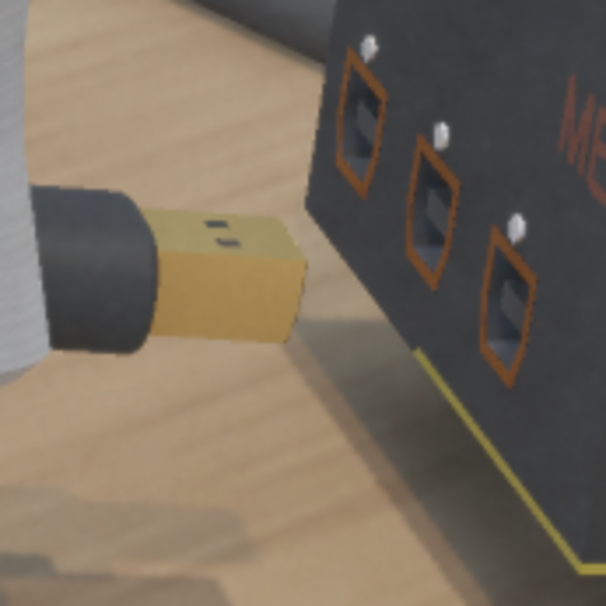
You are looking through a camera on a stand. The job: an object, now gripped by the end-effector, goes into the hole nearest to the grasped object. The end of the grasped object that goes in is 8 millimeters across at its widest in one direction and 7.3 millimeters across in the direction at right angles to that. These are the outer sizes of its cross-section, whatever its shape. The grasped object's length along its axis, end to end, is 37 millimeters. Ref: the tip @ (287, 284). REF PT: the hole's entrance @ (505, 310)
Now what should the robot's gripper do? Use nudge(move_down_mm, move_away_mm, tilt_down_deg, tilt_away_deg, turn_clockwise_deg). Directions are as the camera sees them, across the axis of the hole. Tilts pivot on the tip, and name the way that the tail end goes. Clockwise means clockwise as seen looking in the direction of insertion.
nudge(1.6, 3.6, 3, -1, -1)
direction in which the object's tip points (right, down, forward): [0.96, 0.07, 0.25]

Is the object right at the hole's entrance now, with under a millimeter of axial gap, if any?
no
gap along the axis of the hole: 19 mm
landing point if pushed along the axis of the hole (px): (522, 289)
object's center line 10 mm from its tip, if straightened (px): (158, 281)
